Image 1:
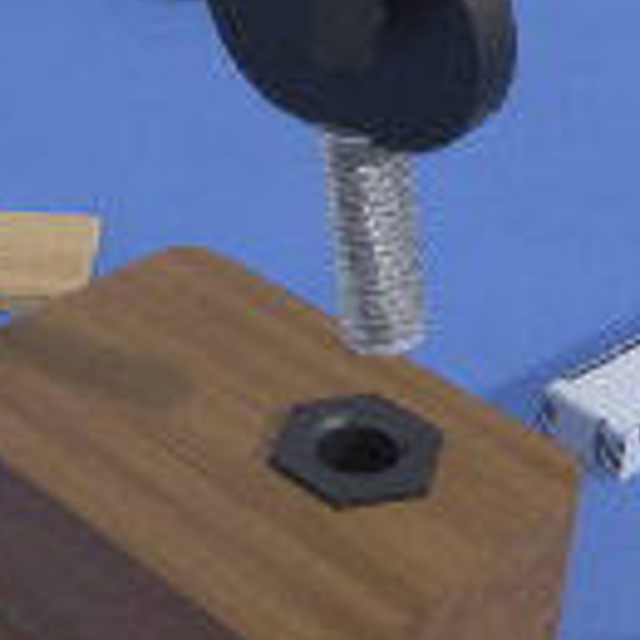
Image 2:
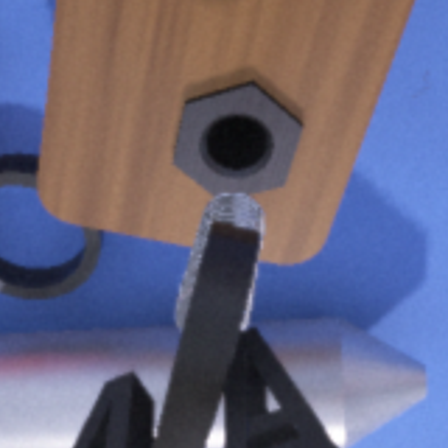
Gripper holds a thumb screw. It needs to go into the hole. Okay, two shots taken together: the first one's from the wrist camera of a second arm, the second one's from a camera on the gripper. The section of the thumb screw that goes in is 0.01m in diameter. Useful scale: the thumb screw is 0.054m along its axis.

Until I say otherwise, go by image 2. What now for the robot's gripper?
Tilt the thumb screw's rear end 4° right and 7° to the far side, pivoting on its tip. Move the thumb screw 0.5 mm left and 2.3 mm to the near side. Then push it straight in.
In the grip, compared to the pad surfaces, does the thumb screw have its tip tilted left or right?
right
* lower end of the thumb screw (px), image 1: (384, 332)
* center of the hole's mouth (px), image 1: (357, 444)
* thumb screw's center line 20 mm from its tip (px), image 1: (369, 181)
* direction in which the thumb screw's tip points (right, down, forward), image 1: [0.13, 0.84, 0.53]
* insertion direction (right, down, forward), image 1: [-0.02, 0.84, 0.55]
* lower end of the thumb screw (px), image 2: (233, 219)
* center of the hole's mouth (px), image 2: (236, 146)
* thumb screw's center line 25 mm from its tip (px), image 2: (212, 307)
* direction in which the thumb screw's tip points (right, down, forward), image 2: [0.20, -0.62, 0.75]
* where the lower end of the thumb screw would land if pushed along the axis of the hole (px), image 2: (238, 158)
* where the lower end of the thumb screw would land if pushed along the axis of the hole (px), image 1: (375, 449)
